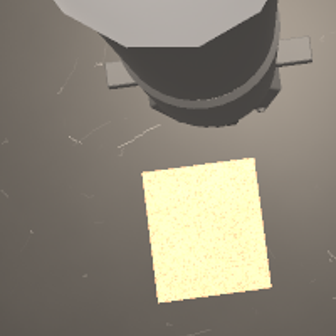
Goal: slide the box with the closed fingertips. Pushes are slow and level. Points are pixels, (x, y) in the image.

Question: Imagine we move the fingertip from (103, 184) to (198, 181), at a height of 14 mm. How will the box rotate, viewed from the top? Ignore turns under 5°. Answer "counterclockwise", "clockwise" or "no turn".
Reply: clockwise
